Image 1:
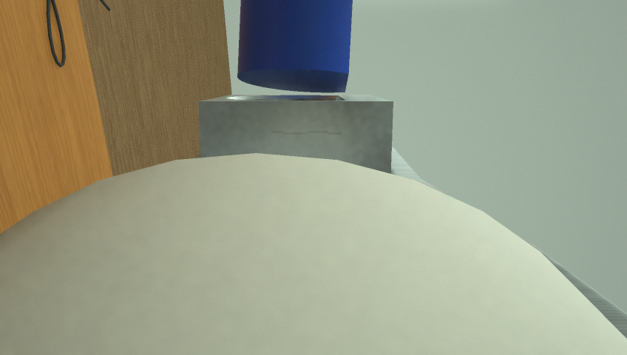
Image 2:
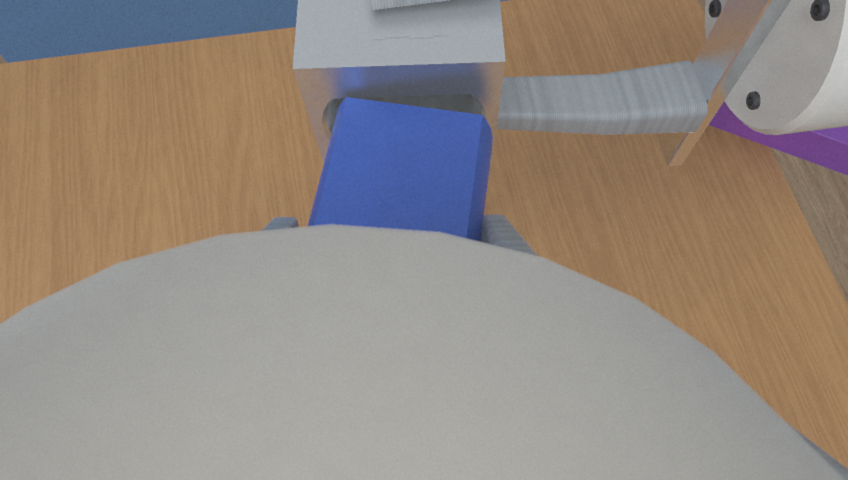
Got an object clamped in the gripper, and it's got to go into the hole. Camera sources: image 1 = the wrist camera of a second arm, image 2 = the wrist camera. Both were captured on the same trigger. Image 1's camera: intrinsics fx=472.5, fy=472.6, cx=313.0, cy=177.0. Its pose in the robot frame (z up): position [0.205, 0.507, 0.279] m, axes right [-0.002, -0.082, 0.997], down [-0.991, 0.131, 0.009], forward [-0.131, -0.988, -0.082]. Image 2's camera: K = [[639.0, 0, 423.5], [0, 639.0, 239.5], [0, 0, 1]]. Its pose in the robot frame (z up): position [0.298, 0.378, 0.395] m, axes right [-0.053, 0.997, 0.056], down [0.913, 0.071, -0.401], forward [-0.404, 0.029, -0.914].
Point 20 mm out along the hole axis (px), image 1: [298, 21]
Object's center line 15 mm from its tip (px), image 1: [310, 26]
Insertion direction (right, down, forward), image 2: [-0.02, -0.91, 0.41]
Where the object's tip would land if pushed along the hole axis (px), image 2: [413, 119]
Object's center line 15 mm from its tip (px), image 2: [403, 188]
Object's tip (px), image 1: [307, 82]

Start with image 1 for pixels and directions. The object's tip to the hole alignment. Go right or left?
Left

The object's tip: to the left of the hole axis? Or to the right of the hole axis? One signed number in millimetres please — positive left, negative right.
-2.3
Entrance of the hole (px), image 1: [298, 97]

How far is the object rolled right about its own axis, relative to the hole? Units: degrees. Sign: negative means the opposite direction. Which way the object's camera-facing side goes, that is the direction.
-2.5

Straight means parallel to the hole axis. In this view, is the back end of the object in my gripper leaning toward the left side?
No

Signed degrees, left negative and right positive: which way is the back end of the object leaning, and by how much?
+3.1°
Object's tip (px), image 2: [413, 134]

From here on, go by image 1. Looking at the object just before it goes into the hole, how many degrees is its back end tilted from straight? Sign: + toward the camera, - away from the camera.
-9.5°
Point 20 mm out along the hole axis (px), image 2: [405, 199]
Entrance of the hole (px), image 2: [404, 126]
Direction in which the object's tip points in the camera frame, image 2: [0.15, -0.88, 0.45]
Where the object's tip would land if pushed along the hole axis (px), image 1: [307, 97]

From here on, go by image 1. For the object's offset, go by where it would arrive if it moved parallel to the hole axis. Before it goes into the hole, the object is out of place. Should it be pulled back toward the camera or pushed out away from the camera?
Pushed out

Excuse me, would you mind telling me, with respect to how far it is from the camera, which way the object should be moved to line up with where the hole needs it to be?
Farther from the camera
